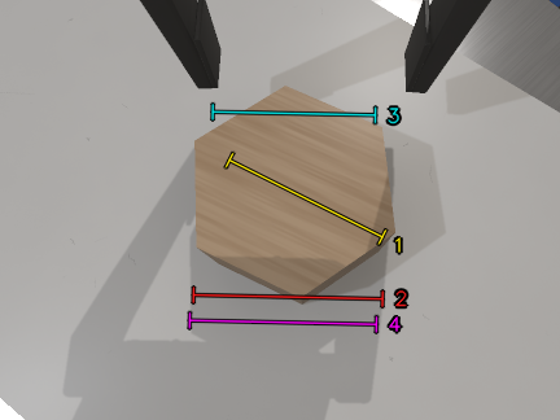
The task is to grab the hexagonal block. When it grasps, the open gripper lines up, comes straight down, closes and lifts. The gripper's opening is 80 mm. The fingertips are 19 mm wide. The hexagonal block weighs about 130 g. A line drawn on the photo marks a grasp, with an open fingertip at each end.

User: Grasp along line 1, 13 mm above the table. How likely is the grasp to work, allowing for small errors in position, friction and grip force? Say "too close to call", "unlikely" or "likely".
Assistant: unlikely
